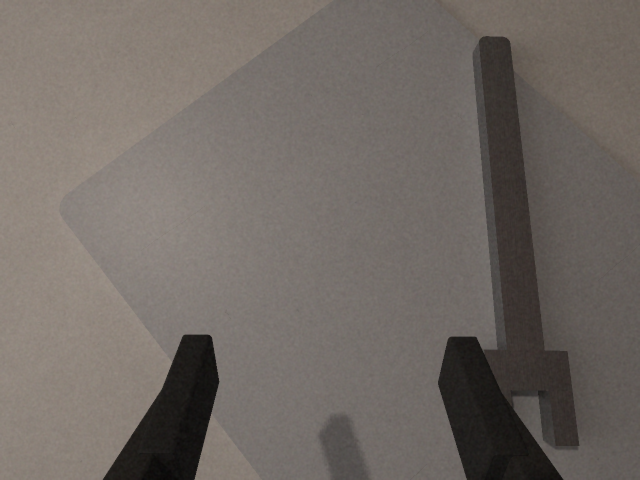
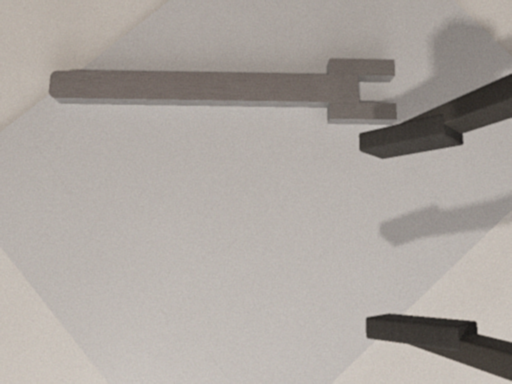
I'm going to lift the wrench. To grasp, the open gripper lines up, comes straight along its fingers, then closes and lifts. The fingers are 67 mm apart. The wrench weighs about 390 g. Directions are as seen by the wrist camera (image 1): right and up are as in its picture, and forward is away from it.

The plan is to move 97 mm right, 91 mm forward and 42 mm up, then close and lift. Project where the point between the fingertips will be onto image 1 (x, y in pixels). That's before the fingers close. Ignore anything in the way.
(514, 226)

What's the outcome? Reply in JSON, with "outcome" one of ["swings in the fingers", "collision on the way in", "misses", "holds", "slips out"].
{"outcome": "holds"}
